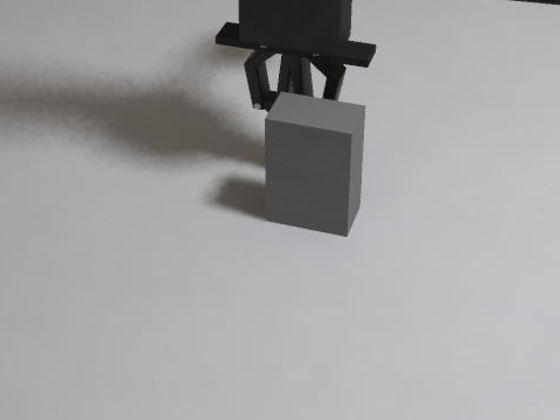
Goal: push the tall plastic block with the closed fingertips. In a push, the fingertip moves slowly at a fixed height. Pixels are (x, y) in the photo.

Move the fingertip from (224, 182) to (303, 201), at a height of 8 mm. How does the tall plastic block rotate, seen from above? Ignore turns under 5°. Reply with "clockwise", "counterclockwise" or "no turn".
no turn
